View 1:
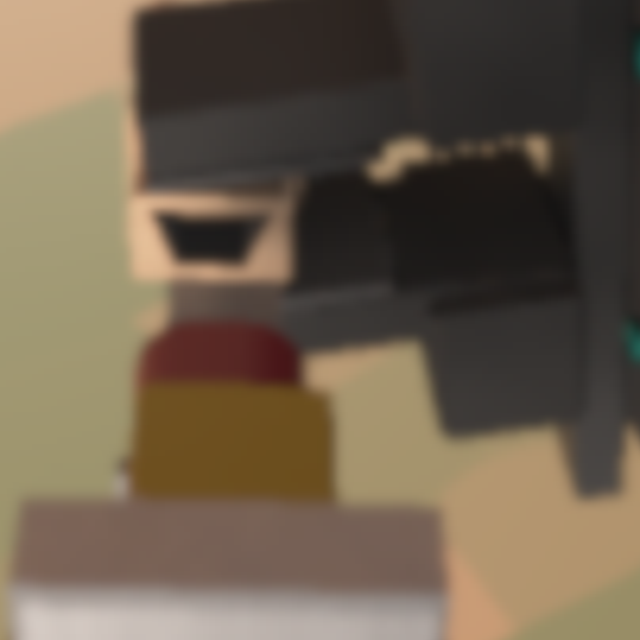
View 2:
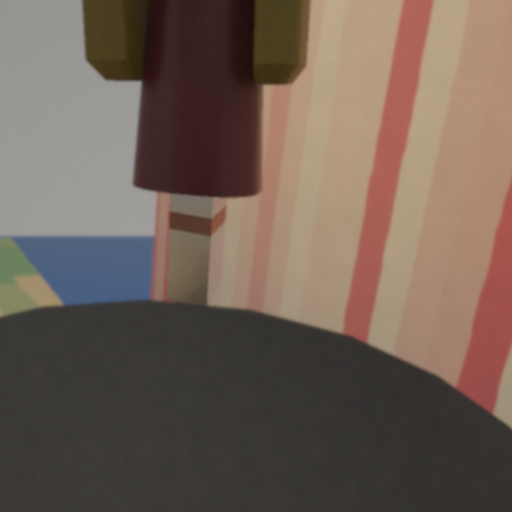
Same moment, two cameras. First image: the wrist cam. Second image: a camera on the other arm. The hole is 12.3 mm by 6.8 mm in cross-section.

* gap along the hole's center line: 10.0 mm
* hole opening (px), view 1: (209, 239)
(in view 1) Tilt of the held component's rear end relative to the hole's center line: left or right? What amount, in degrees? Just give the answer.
0°
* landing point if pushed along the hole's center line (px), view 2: (192, 365)
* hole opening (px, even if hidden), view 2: (196, 360)
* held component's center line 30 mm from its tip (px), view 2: (205, 42)
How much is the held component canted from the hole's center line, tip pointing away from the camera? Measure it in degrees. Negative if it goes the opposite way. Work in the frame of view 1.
2
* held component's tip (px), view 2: (193, 295)
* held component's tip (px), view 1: (226, 301)
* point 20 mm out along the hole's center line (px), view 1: (200, 366)
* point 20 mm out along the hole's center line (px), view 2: (197, 215)
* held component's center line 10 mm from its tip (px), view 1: (222, 363)
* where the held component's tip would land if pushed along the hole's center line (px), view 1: (230, 240)
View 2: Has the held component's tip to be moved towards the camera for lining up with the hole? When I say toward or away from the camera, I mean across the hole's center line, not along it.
no
